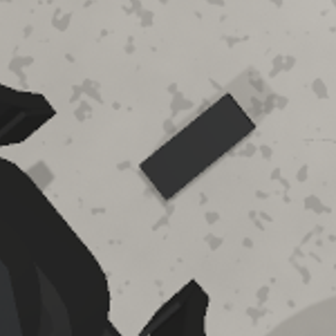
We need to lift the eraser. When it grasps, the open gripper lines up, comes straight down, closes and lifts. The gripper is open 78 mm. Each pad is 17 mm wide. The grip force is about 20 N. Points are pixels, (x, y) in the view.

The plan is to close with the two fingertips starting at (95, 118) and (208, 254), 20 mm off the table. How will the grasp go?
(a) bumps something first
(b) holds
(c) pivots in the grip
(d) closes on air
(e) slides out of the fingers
d
